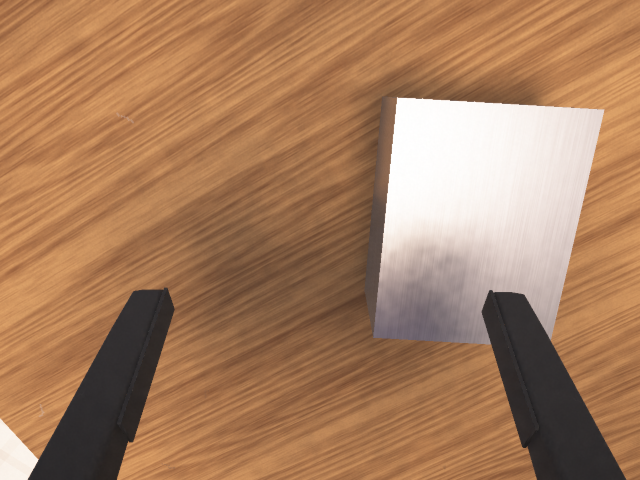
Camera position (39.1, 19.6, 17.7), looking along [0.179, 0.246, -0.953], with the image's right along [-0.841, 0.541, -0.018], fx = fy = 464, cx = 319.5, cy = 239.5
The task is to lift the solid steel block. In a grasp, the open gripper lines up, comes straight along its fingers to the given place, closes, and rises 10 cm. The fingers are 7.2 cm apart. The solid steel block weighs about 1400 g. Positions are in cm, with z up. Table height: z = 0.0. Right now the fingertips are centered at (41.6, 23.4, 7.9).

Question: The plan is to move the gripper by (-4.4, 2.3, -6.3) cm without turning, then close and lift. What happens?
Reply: It's held firmly, and lifts cleanly.

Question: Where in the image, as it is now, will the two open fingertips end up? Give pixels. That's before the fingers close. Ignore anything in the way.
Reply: (366, 212) and (570, 213)

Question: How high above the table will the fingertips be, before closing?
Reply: 1.6 cm

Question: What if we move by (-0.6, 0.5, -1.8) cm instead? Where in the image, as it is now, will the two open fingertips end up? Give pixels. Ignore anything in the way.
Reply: (221, 272) and (491, 274)

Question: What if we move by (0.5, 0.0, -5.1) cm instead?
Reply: (208, 242) and (422, 243)

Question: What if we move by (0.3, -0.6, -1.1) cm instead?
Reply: (160, 265) and (448, 267)

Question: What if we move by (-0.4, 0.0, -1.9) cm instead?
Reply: (204, 262) and (474, 264)
